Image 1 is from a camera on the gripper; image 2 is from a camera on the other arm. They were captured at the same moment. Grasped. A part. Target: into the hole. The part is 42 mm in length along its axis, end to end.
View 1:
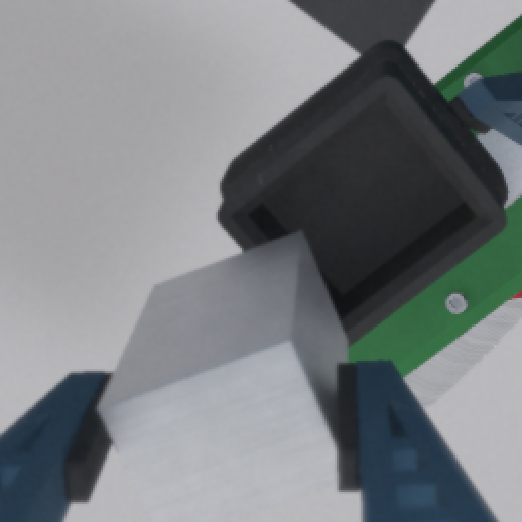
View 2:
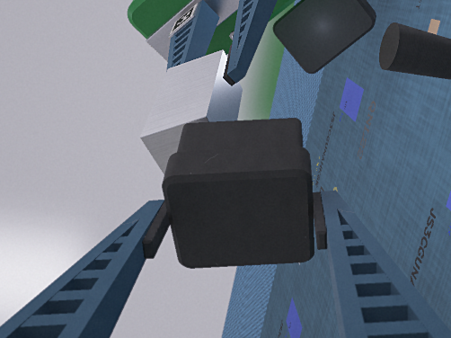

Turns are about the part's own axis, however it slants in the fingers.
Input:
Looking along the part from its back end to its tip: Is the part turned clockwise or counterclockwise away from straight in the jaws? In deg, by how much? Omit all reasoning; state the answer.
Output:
Counterclockwise, 19 degrees

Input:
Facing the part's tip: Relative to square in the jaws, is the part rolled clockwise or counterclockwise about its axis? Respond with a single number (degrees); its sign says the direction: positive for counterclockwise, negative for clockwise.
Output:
-19

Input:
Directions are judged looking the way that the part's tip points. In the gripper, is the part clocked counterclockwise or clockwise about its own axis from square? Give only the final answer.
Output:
Counterclockwise

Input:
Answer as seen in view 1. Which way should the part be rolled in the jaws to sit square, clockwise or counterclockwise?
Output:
Clockwise
